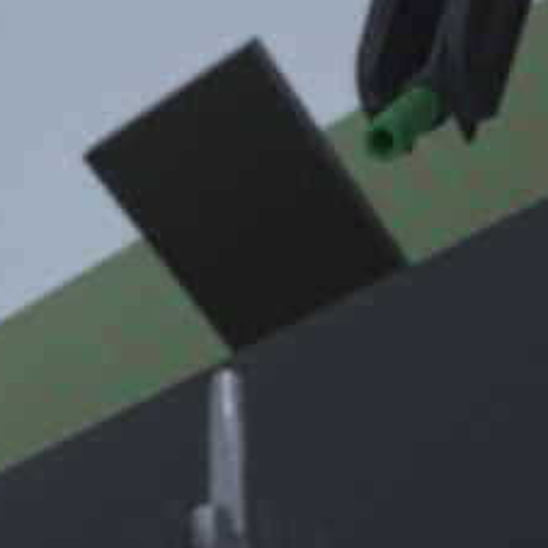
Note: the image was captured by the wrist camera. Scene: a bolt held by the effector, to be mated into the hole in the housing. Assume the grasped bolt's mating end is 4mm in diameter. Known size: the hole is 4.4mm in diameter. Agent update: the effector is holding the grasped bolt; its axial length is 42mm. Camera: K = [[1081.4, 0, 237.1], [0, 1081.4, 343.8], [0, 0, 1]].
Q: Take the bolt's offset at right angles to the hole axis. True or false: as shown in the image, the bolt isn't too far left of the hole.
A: True

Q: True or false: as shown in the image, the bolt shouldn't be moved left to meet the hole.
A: False

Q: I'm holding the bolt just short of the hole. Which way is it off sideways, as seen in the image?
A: Right.

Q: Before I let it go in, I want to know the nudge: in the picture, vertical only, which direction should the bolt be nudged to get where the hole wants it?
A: Up

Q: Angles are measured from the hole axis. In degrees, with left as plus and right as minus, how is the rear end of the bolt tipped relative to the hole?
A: -26°
